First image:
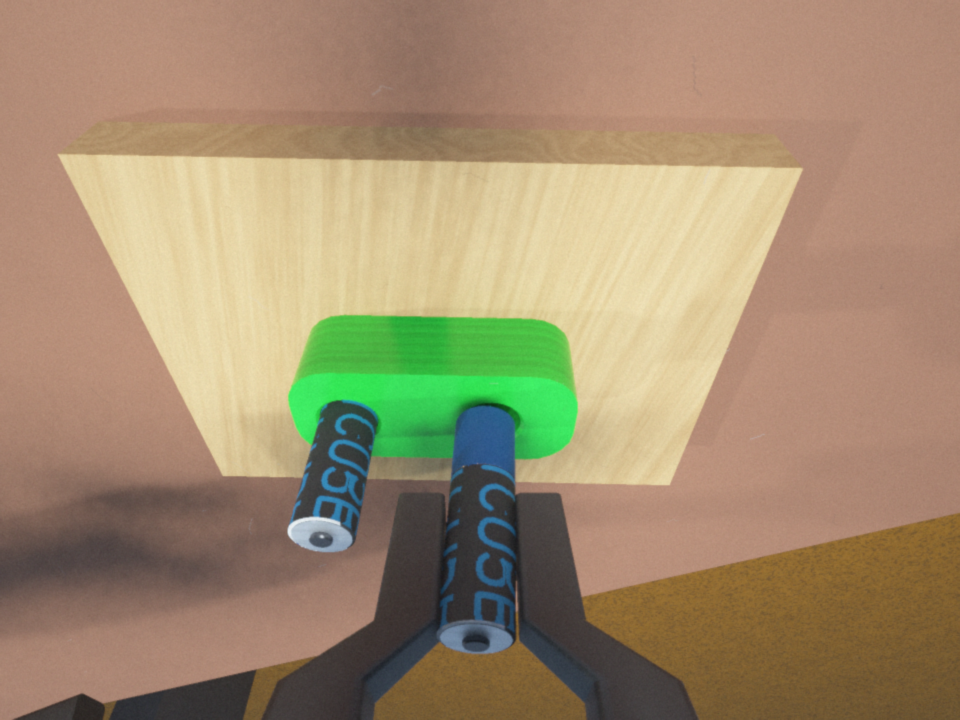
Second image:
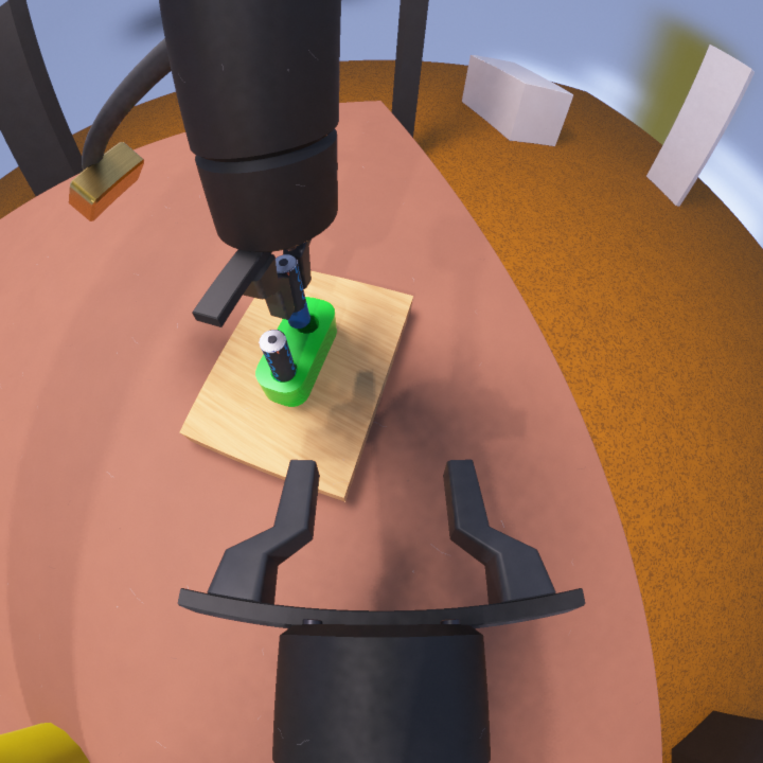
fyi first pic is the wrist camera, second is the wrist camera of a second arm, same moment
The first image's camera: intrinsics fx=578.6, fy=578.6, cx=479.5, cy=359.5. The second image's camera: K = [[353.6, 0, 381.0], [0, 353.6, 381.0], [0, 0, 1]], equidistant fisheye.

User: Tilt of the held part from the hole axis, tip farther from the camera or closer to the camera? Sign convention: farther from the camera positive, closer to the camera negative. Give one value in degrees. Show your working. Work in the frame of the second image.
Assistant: Tip at [299, 319]
50 mm back along its center line: [283, 263]
If it were straight, that would be at [286, 262]
The difference has a component of 0.5 px closer to the camera
At about 1.27 px/mm, that's 0.5 / 1.27 = 0.4 mm
Its tail end leans asin(0.4 / 50) = 0° that way
So: 0
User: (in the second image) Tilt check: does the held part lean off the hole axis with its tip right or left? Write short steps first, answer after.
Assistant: Tip at [299, 319]
50 mm back along its center line: [283, 263]
If it were straight, that would be at [286, 262]
The difference has a component of 2.8 px left
At about 1.93 px/mm, that's 2.8 / 1.93 = 1.5 mm
Its tail end leans asin(1.5 / 50) = 2° that way, so its tip points right
So: right
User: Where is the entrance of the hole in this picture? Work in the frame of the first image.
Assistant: [491, 424]
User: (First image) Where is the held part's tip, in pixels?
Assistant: [485, 425]
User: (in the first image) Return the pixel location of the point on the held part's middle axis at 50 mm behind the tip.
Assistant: [476, 639]
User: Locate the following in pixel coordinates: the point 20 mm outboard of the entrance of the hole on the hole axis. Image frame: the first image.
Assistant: [491, 493]
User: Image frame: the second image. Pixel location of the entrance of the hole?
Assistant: [307, 323]
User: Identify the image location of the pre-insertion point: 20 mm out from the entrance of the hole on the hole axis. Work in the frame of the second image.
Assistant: [303, 303]
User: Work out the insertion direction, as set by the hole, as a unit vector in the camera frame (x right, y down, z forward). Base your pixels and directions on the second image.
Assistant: [-0.05, 0.46, 0.89]
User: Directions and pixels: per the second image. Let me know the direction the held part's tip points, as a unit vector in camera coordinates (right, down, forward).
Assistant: [-0.02, 0.44, 0.90]
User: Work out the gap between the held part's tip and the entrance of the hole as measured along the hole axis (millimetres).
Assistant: 3.9 mm
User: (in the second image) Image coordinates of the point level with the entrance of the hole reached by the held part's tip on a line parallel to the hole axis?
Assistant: [300, 323]
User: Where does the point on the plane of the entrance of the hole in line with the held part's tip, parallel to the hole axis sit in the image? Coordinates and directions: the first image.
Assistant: [485, 412]
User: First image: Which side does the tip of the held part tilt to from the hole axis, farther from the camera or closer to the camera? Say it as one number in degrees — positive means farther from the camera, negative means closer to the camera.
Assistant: +1
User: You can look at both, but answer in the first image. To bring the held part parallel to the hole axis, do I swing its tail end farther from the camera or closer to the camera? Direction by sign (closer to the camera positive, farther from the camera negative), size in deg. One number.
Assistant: -1
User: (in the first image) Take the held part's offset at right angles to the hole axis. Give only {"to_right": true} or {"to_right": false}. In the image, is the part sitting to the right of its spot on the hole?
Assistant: {"to_right": false}
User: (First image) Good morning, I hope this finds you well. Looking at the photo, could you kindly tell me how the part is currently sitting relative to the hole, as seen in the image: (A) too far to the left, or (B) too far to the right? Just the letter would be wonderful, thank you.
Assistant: A
